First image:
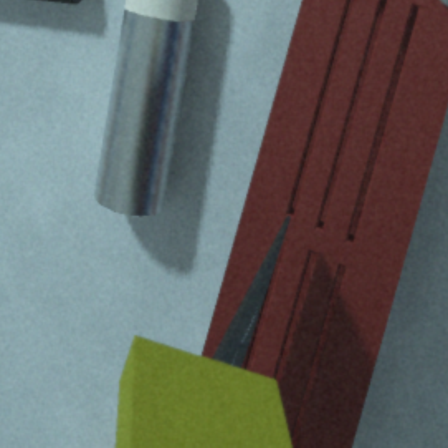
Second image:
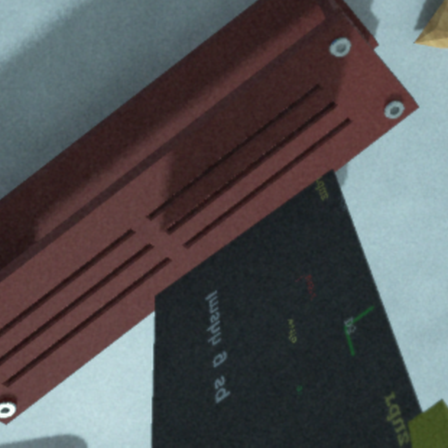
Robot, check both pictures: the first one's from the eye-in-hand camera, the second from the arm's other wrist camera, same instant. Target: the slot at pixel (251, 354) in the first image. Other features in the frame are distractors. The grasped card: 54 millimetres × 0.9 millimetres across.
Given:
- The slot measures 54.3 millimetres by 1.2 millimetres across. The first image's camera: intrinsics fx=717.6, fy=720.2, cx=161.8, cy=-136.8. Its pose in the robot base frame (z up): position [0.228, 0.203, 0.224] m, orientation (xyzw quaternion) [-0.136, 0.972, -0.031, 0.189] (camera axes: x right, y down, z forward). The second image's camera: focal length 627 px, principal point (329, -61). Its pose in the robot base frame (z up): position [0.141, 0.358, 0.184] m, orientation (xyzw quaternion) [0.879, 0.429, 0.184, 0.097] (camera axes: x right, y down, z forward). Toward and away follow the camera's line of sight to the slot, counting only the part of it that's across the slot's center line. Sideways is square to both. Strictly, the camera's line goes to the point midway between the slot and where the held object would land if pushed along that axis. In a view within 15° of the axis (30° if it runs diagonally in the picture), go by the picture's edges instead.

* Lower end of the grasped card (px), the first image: (250, 333)
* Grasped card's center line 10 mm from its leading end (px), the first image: (239, 357)
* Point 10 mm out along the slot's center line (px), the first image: (239, 378)
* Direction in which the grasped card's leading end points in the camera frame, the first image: [0.35, 0.11, 0.93]
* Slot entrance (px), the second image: (267, 183)
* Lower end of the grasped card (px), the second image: (244, 232)
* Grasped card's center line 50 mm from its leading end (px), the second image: (275, 445)
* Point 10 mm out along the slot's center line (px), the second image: (273, 210)
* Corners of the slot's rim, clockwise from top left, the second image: (187, 242), (345, 120), (347, 123), (190, 244)
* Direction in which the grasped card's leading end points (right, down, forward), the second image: [-0.23, -0.32, 0.92]
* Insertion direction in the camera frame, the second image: [-0.24, -0.33, 0.91]
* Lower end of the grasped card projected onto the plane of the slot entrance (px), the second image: (240, 205)
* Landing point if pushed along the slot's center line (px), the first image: (260, 313)
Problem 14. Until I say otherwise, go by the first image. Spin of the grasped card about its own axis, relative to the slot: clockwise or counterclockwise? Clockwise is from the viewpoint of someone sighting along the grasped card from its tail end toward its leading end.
Clockwise
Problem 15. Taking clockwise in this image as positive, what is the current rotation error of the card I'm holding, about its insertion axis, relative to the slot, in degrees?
+2.5°
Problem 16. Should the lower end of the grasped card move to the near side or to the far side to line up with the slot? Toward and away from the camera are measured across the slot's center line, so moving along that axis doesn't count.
Far side
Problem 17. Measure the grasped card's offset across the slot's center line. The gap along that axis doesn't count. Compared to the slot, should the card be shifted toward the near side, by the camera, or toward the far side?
Toward the far side, 9.1 mm.
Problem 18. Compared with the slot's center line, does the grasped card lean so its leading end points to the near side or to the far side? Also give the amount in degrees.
0.0 degrees
